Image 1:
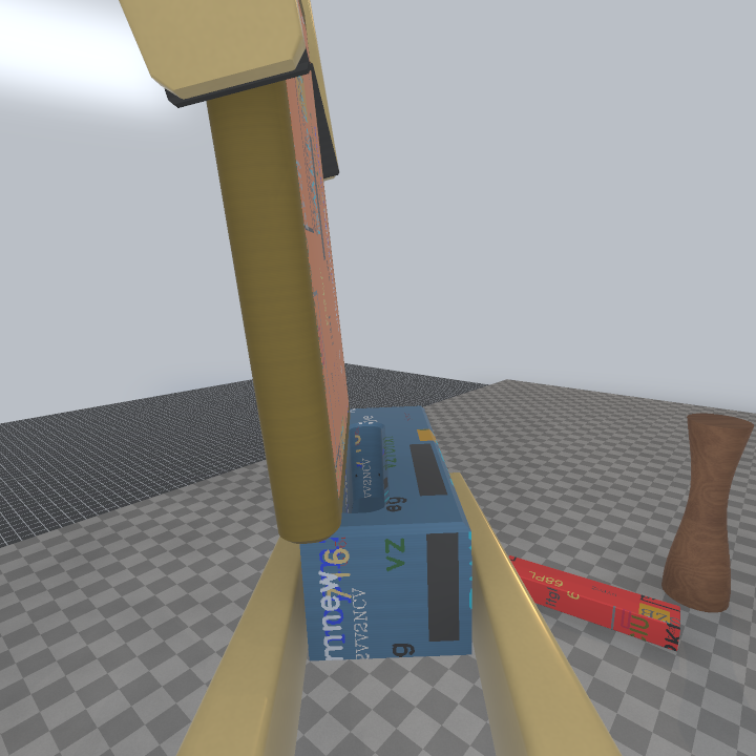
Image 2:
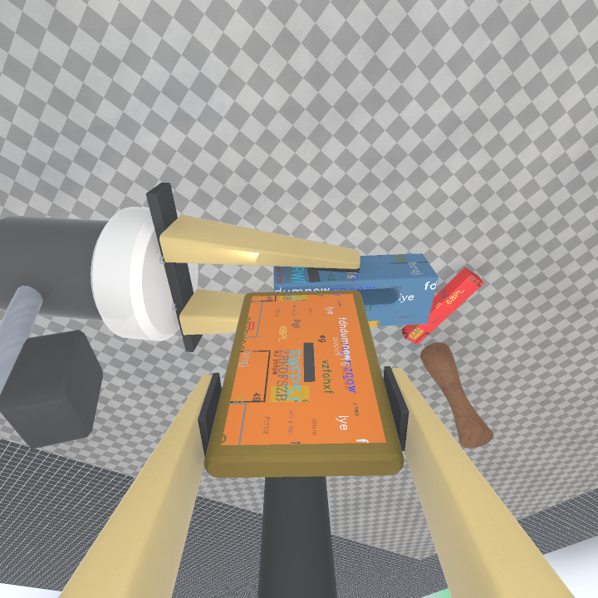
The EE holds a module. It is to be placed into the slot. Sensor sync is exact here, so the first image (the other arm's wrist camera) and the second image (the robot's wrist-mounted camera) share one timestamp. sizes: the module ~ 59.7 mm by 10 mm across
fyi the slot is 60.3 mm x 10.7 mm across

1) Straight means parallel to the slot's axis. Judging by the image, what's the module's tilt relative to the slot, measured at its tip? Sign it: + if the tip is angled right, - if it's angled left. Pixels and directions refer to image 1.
3°

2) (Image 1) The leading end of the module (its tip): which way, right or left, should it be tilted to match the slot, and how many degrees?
Left, 3°

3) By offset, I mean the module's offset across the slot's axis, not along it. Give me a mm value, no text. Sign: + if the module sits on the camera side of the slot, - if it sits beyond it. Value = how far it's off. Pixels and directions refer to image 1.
22

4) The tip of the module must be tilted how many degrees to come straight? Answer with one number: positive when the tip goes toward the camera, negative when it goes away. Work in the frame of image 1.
+3°

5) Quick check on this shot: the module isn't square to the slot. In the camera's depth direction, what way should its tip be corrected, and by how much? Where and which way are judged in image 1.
Toward the camera, 3°

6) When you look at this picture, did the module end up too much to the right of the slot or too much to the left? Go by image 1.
left
